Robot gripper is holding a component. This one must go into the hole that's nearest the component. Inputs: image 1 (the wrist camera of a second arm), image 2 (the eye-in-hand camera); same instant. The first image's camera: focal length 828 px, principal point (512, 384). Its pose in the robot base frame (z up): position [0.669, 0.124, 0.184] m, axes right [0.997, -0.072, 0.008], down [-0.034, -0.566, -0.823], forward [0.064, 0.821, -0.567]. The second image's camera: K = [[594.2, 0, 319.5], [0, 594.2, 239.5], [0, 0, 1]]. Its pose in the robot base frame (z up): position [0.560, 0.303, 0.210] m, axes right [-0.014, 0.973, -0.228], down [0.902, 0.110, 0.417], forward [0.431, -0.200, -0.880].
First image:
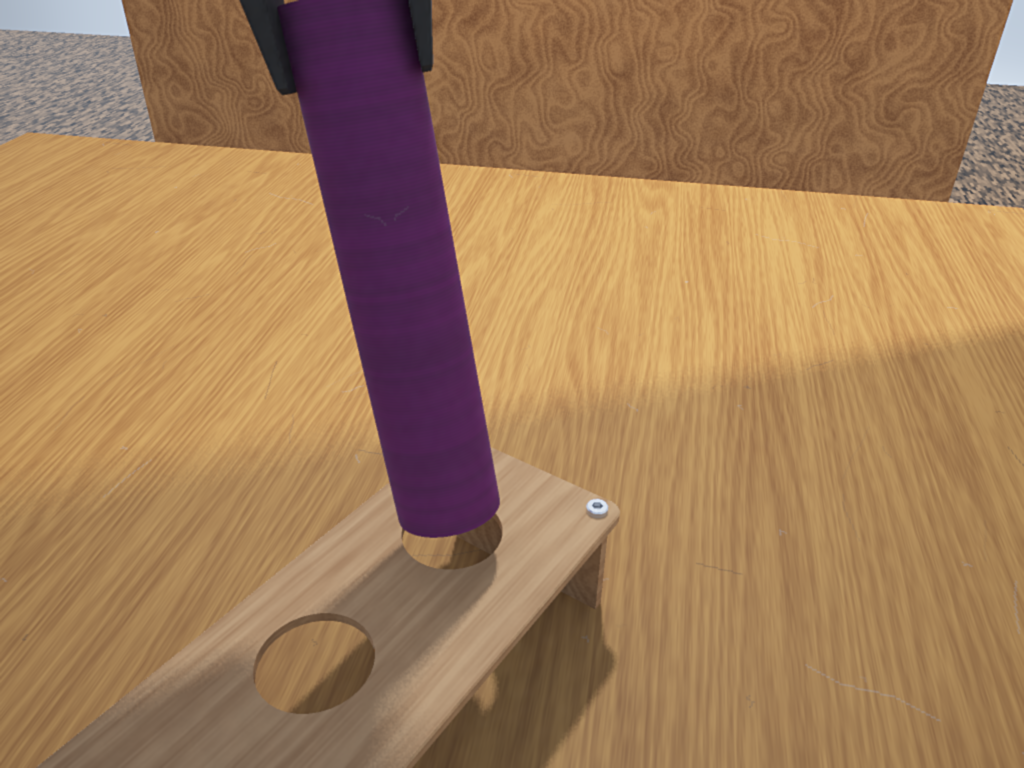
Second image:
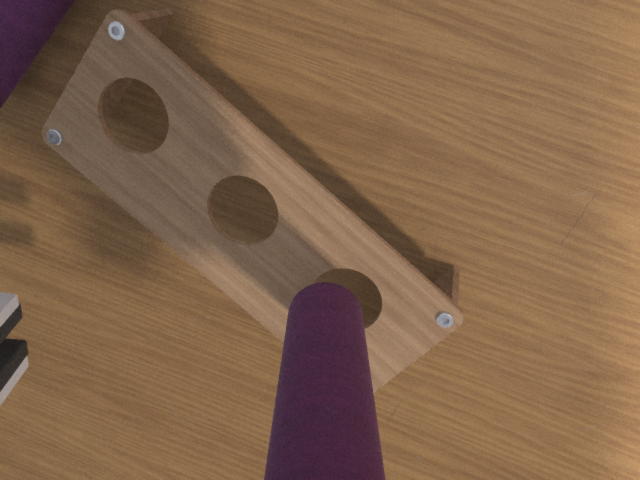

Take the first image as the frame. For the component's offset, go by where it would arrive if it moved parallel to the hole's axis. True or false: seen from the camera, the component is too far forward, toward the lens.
True
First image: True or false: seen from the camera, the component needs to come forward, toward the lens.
False
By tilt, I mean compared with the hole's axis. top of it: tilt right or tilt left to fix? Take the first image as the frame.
right
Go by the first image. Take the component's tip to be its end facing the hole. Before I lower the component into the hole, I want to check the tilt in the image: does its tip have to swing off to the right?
No
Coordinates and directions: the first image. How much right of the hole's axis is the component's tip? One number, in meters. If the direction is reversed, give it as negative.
-0.0004
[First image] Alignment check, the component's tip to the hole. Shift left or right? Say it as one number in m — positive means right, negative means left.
0.0004
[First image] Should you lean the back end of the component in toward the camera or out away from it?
toward
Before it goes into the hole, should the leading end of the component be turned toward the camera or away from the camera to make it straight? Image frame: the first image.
away
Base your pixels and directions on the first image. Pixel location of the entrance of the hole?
(452, 531)
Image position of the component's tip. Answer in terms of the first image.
(449, 508)
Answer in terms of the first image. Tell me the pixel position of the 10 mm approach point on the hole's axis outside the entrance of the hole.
(450, 501)
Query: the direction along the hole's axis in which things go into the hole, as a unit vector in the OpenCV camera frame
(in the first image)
[-0.01, 0.82, 0.57]
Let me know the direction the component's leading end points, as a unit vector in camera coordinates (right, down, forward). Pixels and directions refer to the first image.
[0.15, 0.91, 0.38]
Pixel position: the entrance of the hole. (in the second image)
(345, 300)
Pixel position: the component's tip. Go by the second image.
(325, 316)
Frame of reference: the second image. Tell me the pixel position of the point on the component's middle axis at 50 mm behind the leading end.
(324, 402)
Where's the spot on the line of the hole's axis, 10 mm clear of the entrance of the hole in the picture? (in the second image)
(340, 316)
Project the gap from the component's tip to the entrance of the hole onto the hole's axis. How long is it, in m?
0.0120 m
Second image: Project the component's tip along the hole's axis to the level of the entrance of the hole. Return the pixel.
(332, 298)
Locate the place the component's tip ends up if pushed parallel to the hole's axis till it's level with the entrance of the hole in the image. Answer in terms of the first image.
(451, 544)
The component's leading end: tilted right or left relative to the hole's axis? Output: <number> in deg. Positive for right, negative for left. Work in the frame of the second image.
-9
